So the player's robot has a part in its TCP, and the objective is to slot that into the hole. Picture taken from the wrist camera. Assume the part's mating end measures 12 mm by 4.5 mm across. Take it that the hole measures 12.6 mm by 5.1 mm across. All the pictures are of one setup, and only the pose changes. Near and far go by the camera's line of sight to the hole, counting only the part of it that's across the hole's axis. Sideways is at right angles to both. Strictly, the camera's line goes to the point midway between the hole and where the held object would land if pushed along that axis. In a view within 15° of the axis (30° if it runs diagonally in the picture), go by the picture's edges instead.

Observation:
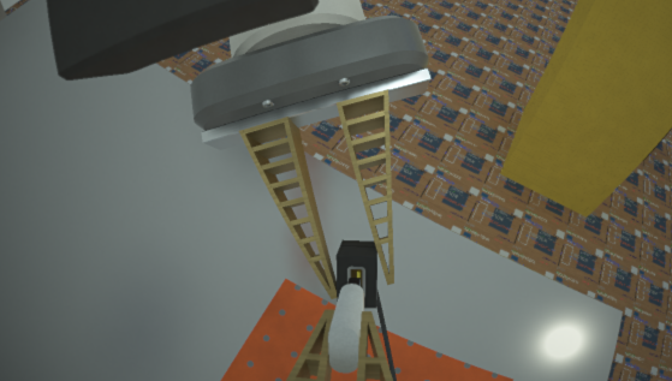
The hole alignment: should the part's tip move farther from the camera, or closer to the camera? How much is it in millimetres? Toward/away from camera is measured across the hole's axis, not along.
0 mm
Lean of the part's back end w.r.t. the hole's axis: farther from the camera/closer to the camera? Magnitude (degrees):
0.0°
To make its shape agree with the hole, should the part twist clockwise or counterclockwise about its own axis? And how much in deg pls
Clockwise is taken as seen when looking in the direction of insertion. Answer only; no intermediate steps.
0.0°
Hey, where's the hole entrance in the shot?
[356, 282]
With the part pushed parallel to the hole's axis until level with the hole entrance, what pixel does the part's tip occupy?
[356, 282]

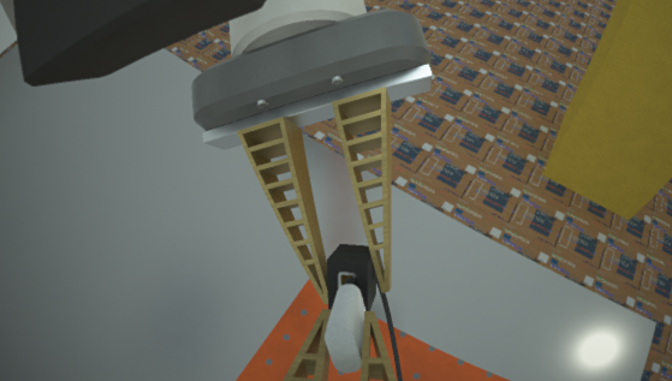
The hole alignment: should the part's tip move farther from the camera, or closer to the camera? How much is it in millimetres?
farther, 2 mm
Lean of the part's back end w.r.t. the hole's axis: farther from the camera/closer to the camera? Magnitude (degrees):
closer, 3.2°
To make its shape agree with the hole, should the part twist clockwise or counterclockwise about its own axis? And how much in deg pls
clockwise, 13.6°
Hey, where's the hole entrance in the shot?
[347, 289]
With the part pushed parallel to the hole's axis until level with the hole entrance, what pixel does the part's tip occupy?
[355, 289]

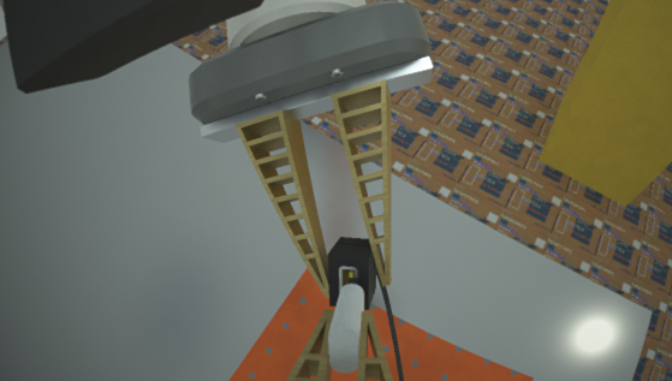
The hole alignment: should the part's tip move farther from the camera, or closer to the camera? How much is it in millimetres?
closer, 1 mm
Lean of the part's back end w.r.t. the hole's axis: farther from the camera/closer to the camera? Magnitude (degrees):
closer, 5.0°
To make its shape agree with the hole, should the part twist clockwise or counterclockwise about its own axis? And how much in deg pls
0.0°
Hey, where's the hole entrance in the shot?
[348, 283]
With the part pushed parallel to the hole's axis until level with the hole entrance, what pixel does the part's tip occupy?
[356, 288]

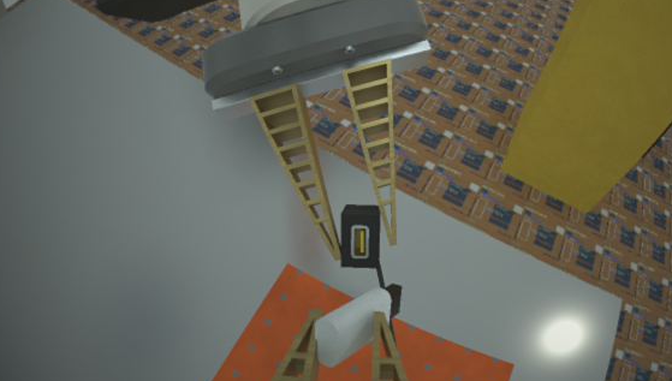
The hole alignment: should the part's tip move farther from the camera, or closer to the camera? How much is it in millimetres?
closer, 16 mm
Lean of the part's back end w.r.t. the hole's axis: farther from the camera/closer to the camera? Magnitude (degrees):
closer, 1.4°
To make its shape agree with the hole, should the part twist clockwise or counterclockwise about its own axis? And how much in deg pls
counterclockwise, 3.3°
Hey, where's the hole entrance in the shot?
[360, 242]
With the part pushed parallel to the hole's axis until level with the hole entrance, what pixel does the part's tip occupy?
[394, 278]

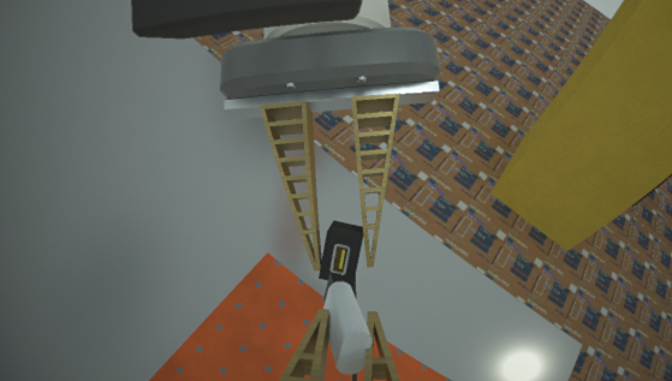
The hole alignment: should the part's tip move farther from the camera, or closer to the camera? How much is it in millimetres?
closer, 1 mm
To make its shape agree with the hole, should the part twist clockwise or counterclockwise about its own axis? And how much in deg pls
counterclockwise, 3.1°
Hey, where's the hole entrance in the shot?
[340, 259]
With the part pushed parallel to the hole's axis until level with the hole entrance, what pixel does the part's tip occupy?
[340, 262]

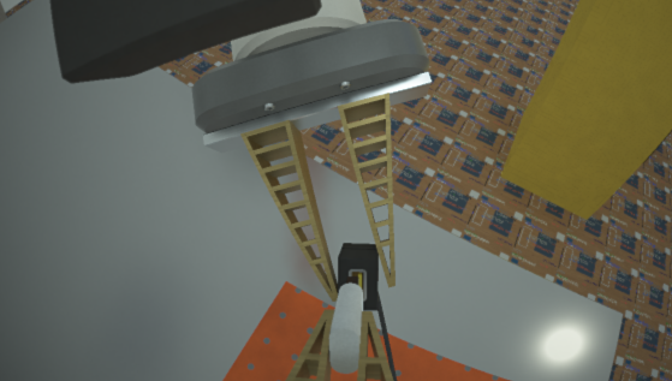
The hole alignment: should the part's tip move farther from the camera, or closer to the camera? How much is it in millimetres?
farther, 2 mm
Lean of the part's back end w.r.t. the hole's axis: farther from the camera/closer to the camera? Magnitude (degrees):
farther, 1.5°
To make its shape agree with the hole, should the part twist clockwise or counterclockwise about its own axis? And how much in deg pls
0.0°
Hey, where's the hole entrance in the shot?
[357, 285]
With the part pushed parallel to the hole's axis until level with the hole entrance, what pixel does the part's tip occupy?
[354, 281]

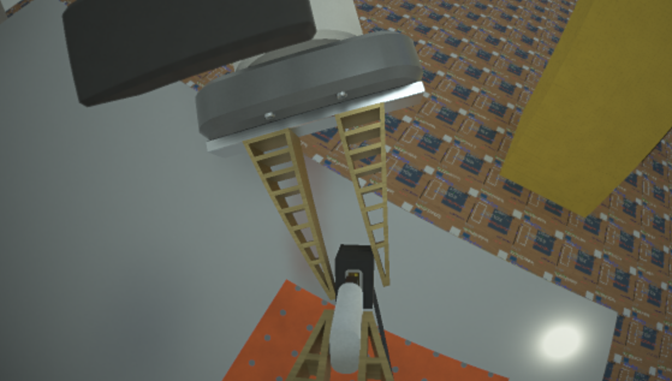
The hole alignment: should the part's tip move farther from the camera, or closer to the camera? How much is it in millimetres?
farther, 6 mm
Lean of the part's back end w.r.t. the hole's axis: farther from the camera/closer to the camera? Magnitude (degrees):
farther, 1.6°
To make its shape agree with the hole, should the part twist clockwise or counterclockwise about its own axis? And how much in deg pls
0.0°
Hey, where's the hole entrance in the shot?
[353, 285]
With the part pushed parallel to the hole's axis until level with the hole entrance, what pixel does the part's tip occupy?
[355, 273]

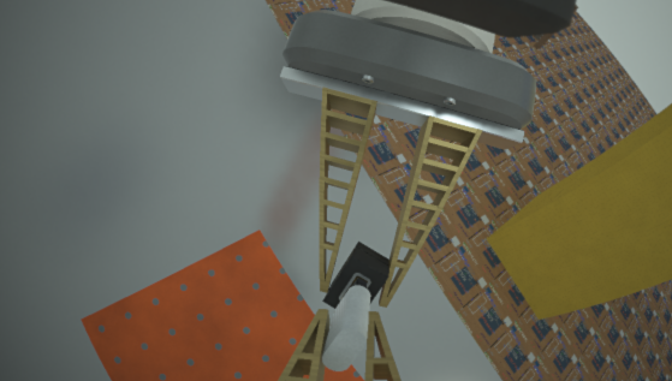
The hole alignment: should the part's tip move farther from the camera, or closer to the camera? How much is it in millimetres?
0 mm
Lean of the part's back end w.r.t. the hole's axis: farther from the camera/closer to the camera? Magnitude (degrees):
farther, 0.7°
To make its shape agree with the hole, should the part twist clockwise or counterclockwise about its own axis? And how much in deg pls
counterclockwise, 0.5°
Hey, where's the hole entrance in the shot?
[354, 290]
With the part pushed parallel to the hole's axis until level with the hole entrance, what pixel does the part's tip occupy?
[355, 290]
